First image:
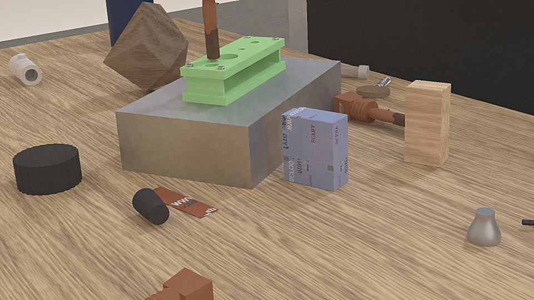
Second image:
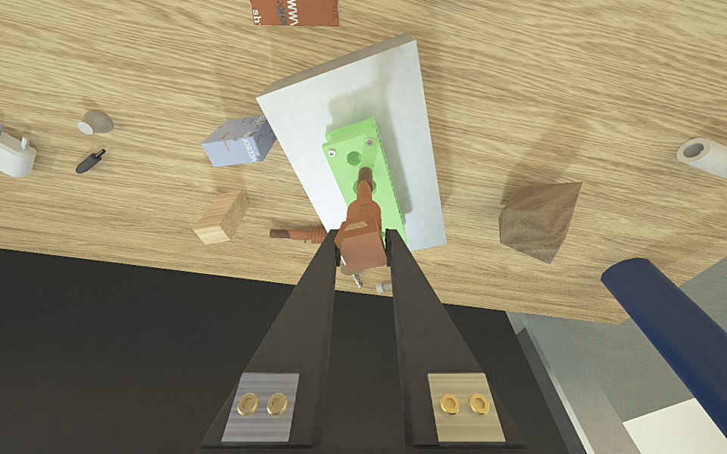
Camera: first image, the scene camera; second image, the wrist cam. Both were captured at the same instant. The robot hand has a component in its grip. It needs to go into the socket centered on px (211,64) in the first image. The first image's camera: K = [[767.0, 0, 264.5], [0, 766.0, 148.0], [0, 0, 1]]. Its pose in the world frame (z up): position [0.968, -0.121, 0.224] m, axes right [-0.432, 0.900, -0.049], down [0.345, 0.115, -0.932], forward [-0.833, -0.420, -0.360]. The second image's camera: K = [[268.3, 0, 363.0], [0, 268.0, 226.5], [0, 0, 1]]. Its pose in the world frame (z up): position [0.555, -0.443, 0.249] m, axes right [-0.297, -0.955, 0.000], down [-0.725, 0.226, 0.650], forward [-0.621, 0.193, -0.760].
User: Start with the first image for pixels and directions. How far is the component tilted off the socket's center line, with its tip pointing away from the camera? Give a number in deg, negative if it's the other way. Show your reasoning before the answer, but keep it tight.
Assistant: If it were straight, the component would be seen about 76° from end-on
It's seen about 73° from end-on
Its tail end leans 76 - 73 = 3° closer to the camera, so its tip points farther from the camera
Answer: +3

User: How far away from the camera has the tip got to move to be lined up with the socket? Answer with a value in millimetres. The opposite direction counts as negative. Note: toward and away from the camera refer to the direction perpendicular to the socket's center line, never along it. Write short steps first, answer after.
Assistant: The first image: tip at (213, 57), socket at (211, 64)
The second image: tip at (365, 173), socket at (354, 158)
Let g be the gap along the axis, d the offset away from the first image's camera, and s the offset to the right in the first image
s ≈ 2.1 mm
In the first image it looks 5.3 mm out along the axis: 0.97 g + 0.25 d = 5.3
In the second image it looks 8.5 mm across the axis (right is positive): 0.79 d - 0.62 s = 8.5
Solving: g = 2.3 mm, d = 12.4 mm
Answer: -12.4
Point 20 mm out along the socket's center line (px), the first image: (209, 39)
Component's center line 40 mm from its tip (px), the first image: (209, 7)
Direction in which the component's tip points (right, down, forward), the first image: [0.06, 0.91, 0.40]
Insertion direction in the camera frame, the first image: [0.05, 0.93, 0.36]
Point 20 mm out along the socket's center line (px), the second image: (353, 173)
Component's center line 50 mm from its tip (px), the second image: (364, 213)
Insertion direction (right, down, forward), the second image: [0.00, -0.65, 0.76]
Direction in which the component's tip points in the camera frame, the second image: [0.02, -0.62, 0.78]
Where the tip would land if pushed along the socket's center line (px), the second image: (365, 171)
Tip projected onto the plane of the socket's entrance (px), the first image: (213, 60)

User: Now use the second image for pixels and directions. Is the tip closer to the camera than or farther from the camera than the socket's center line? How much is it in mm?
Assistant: Farther, 9.7 mm

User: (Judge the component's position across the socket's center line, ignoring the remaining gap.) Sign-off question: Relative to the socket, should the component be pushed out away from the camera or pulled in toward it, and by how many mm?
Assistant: In toward the camera, 9.7 mm

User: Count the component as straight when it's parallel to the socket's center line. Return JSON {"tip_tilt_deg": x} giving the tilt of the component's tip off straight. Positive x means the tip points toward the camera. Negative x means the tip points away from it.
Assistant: {"tip_tilt_deg": -2}

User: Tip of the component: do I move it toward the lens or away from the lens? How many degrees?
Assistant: Toward the lens, 2°
